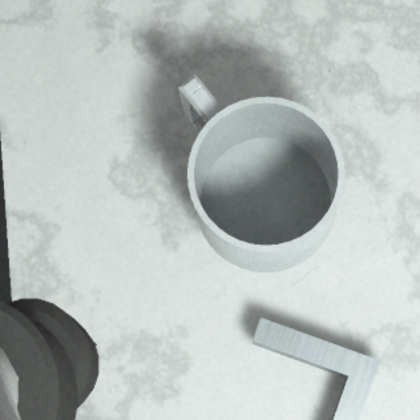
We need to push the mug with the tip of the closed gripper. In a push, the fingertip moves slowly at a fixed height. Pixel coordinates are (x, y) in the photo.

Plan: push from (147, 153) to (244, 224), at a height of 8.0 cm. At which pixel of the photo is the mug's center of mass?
(259, 182)

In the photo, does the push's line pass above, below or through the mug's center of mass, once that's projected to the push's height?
Below it

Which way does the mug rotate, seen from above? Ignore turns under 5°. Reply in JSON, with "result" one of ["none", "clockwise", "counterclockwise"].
{"result": "counterclockwise"}
